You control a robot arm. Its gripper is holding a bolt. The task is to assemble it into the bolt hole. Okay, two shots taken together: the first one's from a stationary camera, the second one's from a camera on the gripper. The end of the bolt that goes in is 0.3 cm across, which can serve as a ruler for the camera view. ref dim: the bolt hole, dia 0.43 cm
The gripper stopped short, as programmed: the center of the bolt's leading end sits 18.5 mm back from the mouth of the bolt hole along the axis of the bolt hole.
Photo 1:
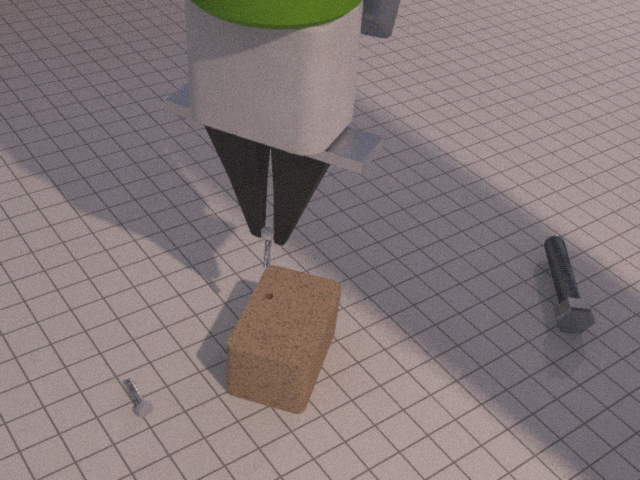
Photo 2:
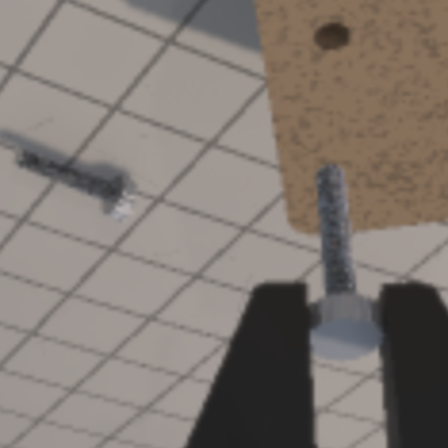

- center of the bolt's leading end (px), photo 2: (330, 173)
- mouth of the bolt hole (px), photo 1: (268, 296)
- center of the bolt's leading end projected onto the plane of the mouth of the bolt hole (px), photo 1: (264, 296)
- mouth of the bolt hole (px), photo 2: (332, 36)
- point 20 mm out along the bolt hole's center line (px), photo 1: (271, 264)
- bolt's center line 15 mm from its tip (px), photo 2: (340, 292)
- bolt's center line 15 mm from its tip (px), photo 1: (268, 240)
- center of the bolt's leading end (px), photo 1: (266, 267)
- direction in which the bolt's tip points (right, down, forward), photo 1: [-0.09, 0.81, 0.57]
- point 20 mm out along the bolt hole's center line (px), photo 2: (350, 177)
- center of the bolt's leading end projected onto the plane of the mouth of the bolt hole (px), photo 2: (315, 43)
